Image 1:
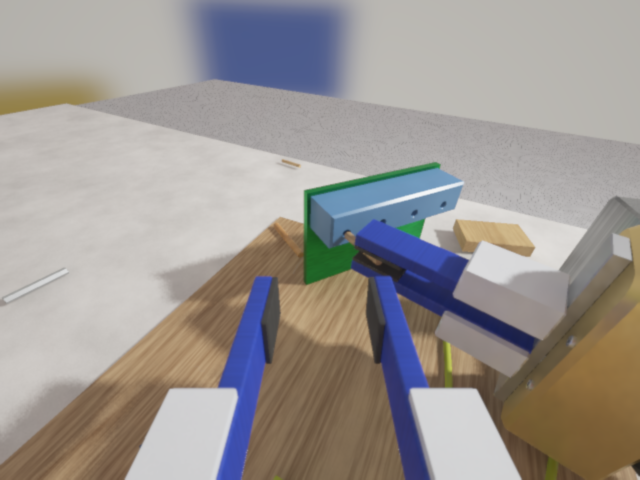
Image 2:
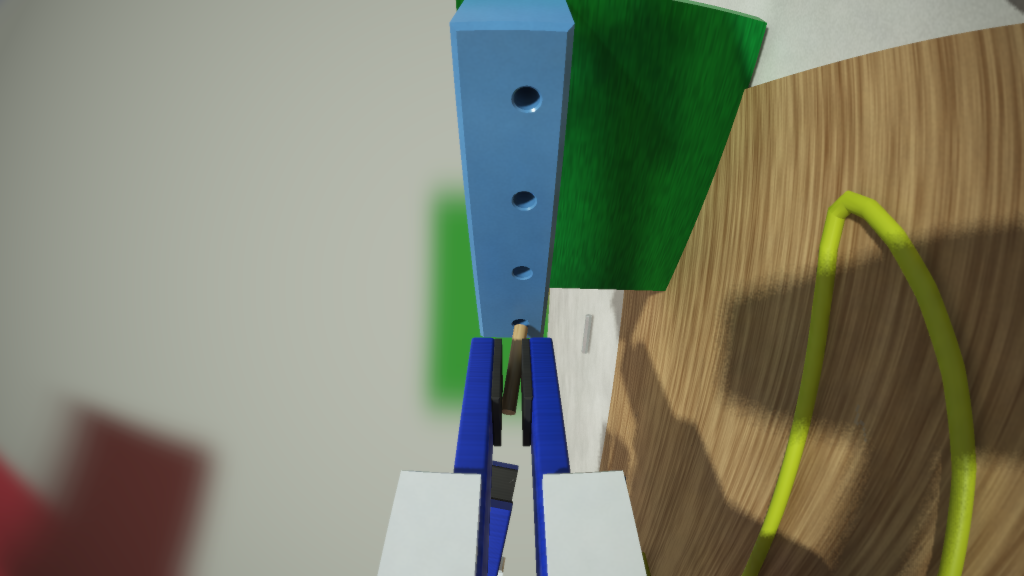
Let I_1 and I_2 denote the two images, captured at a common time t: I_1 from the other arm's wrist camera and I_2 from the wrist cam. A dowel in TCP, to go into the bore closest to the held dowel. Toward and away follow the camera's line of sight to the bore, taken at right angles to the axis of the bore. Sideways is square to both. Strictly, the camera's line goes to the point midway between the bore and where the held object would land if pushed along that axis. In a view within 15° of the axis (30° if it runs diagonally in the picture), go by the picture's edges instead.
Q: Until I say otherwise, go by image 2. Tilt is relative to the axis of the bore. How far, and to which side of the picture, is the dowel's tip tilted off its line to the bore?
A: 6° to the right
